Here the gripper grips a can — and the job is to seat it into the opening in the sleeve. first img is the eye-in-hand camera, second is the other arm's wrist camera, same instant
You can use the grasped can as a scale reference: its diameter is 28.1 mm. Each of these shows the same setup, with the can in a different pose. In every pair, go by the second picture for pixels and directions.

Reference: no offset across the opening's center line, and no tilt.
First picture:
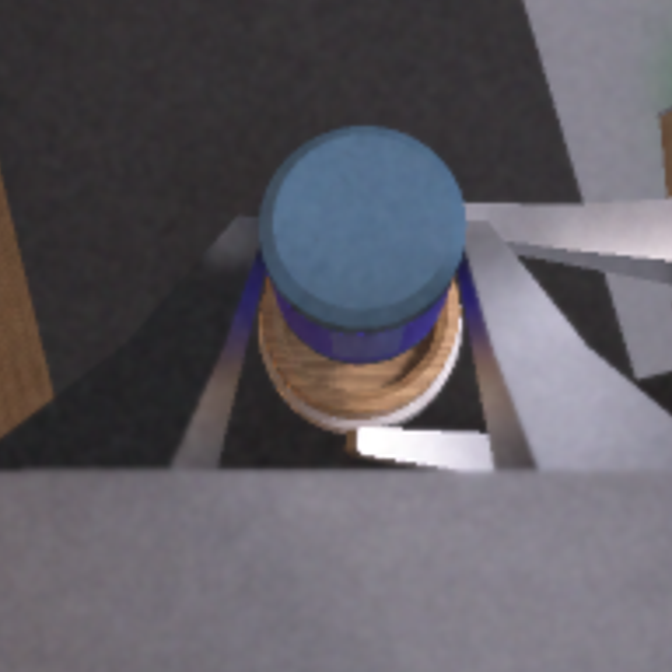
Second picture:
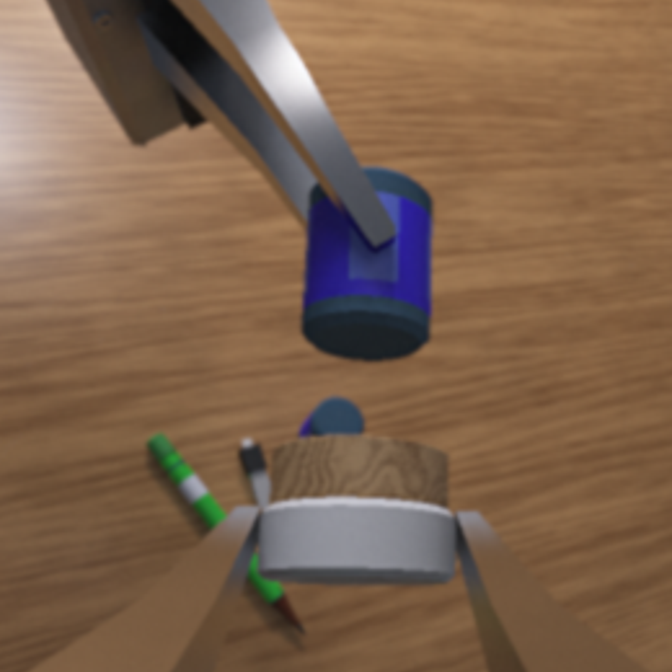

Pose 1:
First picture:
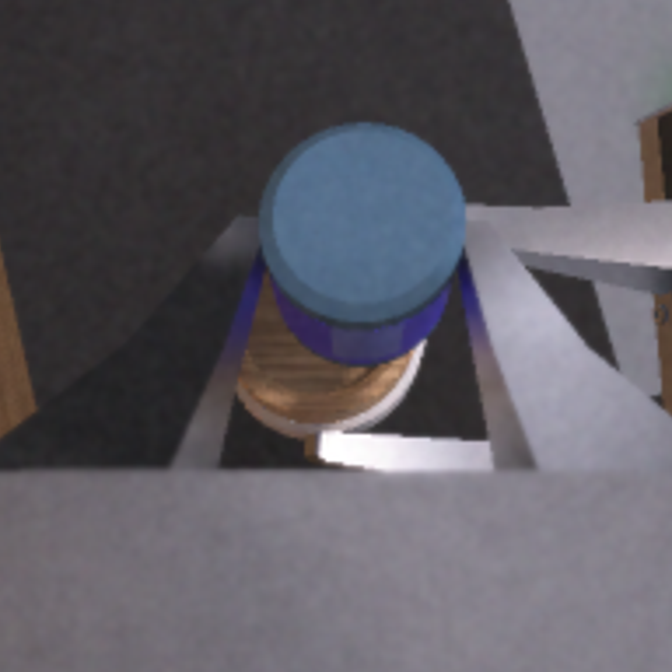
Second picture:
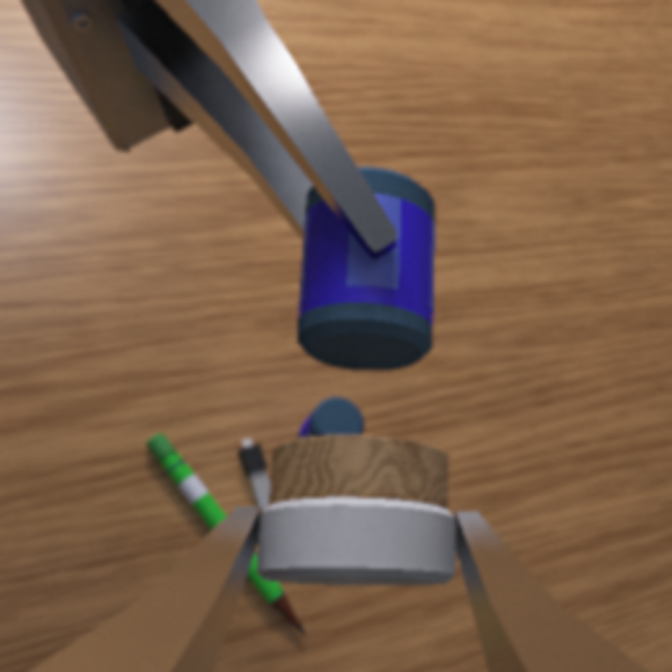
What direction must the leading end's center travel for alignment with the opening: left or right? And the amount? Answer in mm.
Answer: 0 mm

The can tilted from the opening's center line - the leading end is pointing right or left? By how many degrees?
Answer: Left, 0.3 degrees

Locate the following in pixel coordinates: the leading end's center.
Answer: (364, 353)

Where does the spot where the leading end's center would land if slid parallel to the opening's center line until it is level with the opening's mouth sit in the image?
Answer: (361, 447)

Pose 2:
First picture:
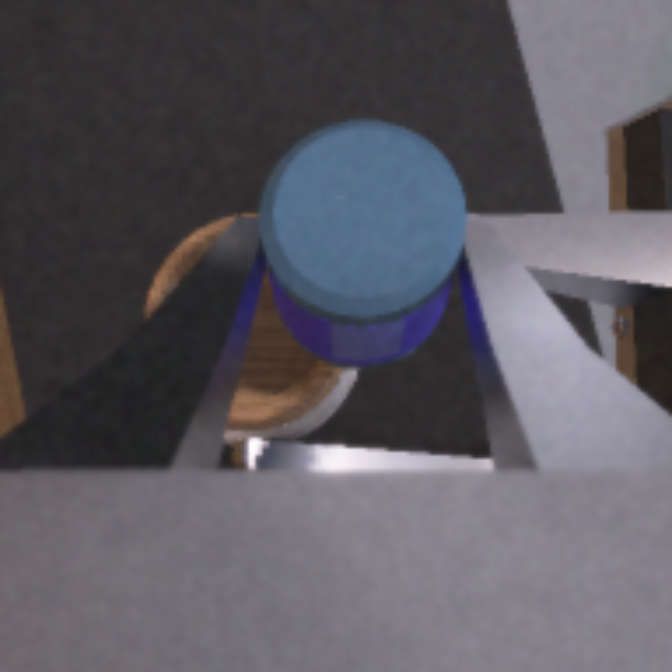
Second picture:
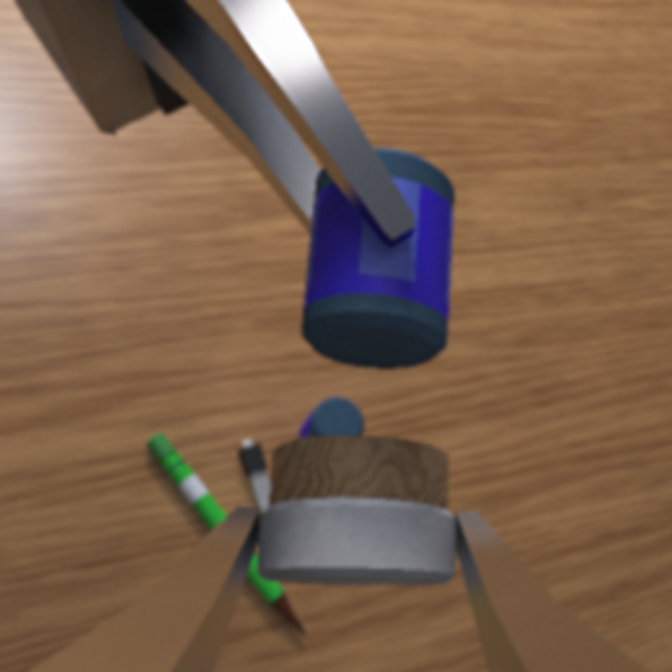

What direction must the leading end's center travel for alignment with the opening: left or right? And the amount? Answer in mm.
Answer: Left, 2 mm

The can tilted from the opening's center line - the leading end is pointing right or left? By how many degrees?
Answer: Left, 2.1 degrees

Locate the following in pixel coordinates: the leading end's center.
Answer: (373, 349)

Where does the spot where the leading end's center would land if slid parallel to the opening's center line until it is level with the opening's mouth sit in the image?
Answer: (370, 434)

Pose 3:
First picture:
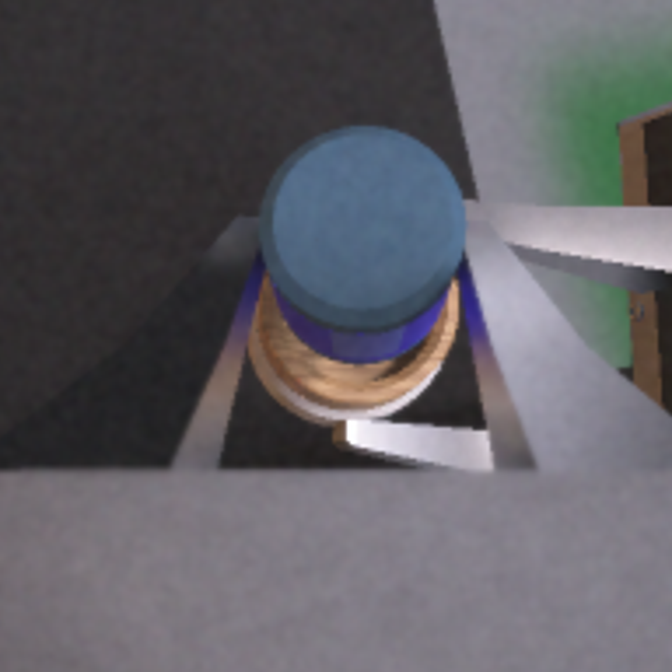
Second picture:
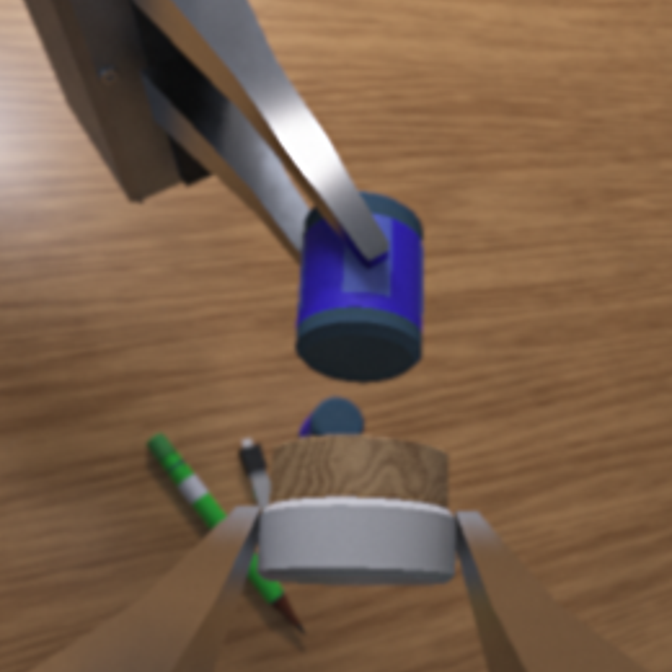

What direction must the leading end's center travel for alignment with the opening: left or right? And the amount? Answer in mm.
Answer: Right, 1 mm

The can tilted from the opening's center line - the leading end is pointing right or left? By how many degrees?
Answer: Right, 0.2 degrees

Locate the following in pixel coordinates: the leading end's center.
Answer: (359, 360)

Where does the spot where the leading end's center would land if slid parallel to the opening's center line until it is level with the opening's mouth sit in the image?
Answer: (355, 457)

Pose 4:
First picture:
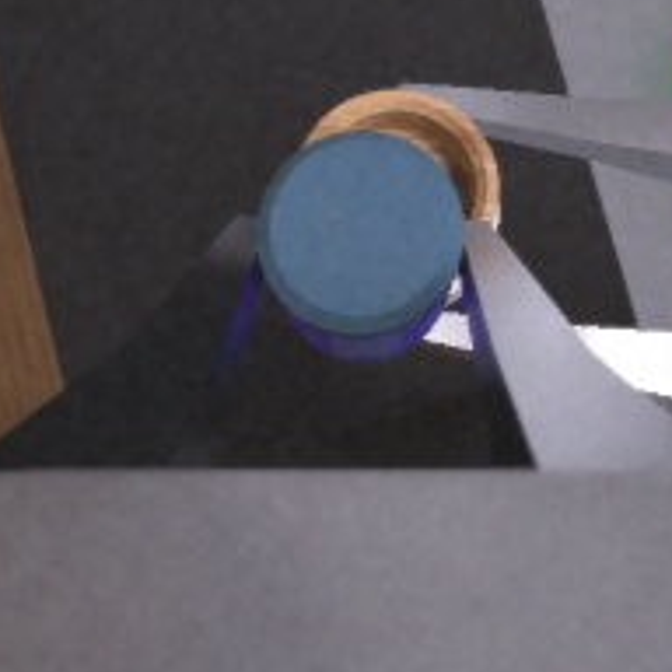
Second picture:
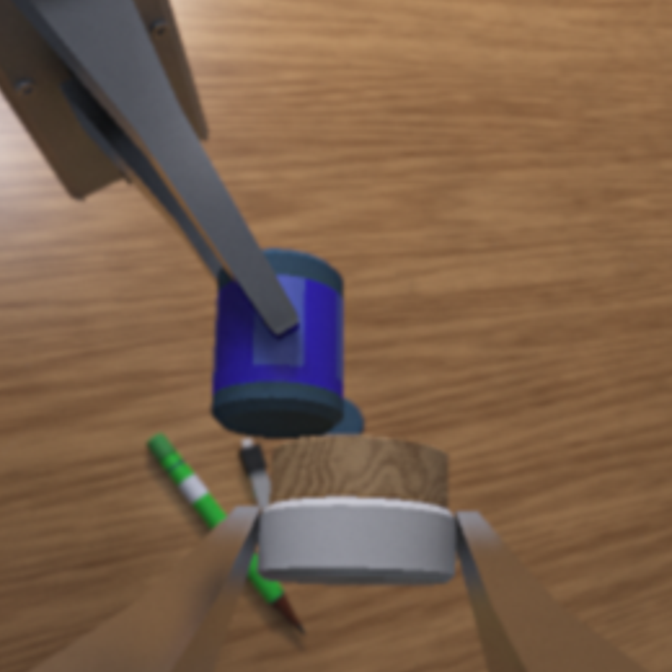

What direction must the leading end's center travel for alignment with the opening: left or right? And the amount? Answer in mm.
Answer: Right, 18 mm

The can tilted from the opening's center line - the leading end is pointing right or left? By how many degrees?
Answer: Right, 2.2 degrees

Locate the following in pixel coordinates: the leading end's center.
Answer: (278, 425)

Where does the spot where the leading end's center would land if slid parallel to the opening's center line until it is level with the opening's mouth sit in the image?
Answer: (275, 457)

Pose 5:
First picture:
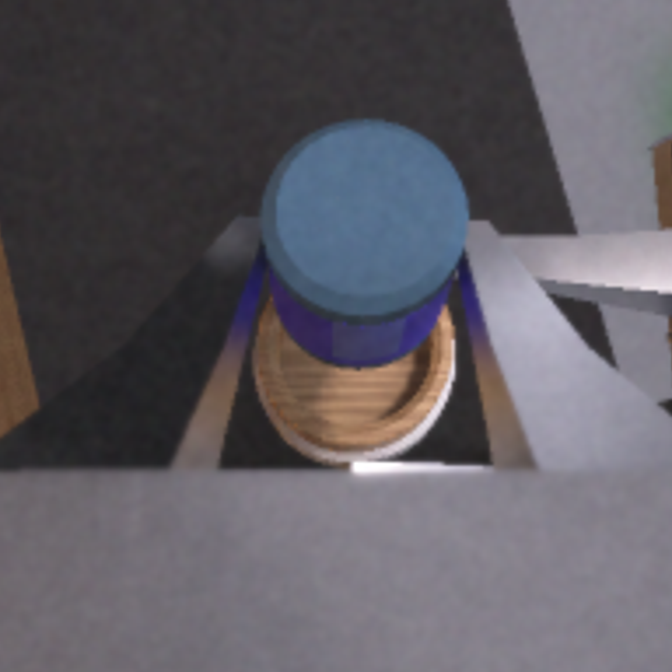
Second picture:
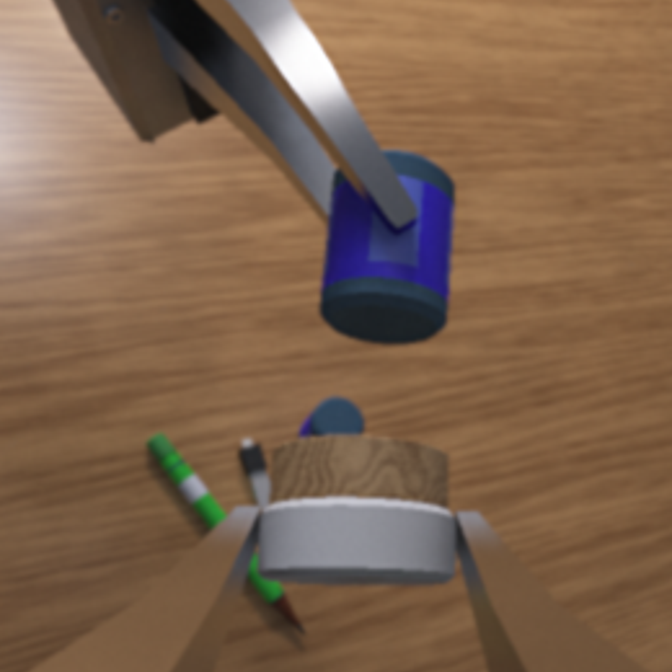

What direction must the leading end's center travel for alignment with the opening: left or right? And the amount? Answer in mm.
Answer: Left, 4 mm

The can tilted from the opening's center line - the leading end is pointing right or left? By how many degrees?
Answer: Left, 2.7 degrees

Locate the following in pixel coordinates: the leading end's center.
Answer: (382, 326)

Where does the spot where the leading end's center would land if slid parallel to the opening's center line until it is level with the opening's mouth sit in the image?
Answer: (378, 455)
